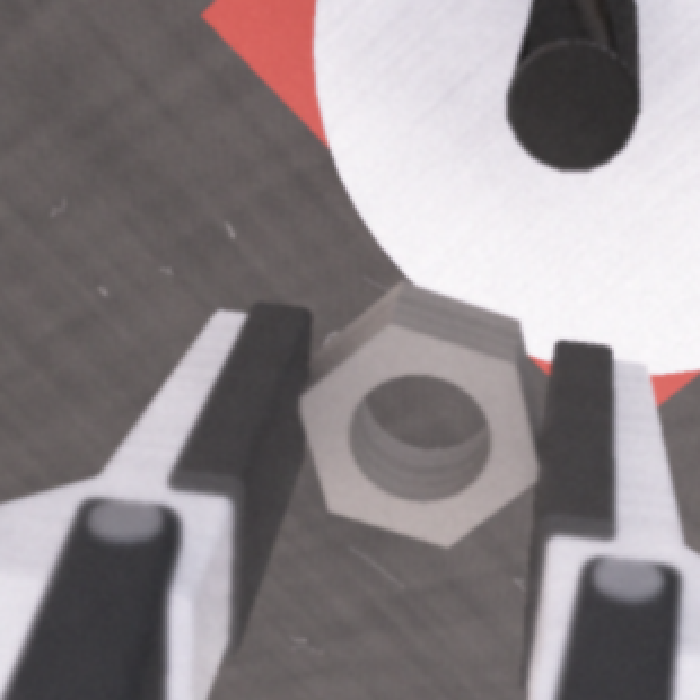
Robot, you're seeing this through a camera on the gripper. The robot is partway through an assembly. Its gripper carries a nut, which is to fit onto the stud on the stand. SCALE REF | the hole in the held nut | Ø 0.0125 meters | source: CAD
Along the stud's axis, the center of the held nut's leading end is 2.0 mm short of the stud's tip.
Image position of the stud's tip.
[572, 108]

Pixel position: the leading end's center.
[430, 389]

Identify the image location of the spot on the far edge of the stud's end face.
[558, 171]

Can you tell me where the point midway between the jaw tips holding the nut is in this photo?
[426, 400]

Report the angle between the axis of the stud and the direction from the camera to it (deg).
14°

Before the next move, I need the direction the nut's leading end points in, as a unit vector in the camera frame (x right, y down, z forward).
[0.02, -0.46, 0.89]

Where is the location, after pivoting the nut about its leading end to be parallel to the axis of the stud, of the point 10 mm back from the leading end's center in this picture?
[418, 435]

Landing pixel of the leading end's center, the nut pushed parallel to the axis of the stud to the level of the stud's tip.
[433, 381]

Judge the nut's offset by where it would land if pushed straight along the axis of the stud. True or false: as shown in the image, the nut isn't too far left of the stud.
False

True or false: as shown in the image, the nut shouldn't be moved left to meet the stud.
True

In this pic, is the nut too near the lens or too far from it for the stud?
Too far
